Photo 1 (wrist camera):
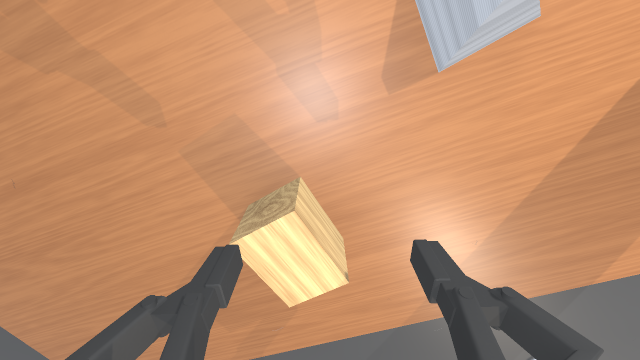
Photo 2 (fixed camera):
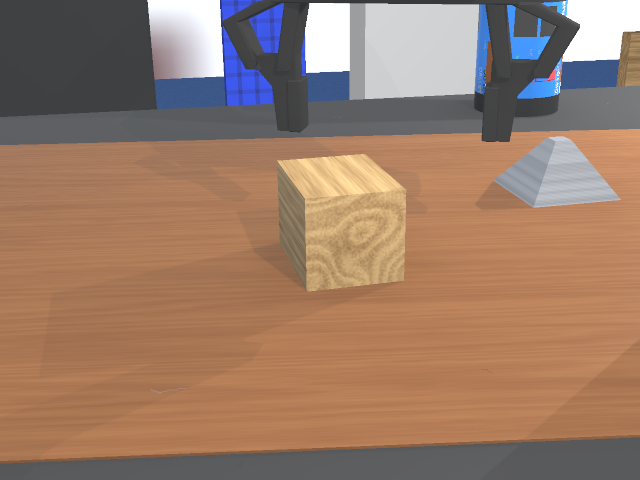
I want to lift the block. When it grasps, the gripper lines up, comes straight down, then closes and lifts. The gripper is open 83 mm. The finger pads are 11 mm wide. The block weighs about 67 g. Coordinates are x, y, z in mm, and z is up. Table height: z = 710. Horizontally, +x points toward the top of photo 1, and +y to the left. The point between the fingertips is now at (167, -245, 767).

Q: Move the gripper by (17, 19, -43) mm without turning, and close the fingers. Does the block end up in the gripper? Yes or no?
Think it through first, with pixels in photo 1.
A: Open fingertips: (226, 184) and (360, 180)
Their height above the table: 13 mm
Way in: clear.
The fingers overlap it by 29 mm from their tips.
They meet a corner or a slope.
That's too steep for friction to hold.
Answer: No

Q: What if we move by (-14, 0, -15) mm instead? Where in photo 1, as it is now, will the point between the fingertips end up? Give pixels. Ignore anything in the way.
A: (325, 252)

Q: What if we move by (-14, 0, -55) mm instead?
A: (323, 214)
